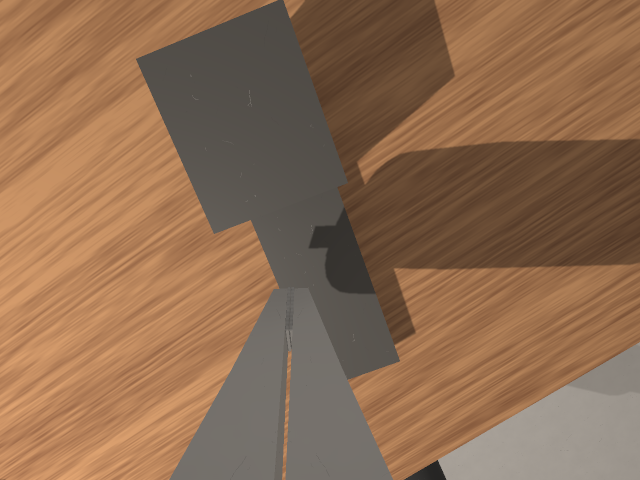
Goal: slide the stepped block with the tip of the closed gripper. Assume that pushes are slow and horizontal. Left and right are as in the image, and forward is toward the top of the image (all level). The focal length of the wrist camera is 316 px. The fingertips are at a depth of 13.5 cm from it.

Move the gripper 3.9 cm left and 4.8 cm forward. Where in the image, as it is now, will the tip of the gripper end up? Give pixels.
(191, 183)

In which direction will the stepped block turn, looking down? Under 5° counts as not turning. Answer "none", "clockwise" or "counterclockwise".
clockwise

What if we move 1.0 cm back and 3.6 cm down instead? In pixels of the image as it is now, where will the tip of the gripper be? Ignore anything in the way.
(296, 290)

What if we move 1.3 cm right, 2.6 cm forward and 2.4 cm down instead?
(320, 229)

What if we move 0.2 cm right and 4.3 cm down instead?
(300, 270)

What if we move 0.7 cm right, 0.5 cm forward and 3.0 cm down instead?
(309, 268)

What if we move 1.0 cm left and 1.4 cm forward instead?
(267, 267)

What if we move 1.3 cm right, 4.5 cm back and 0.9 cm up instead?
(322, 404)

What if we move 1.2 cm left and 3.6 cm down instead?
(275, 273)
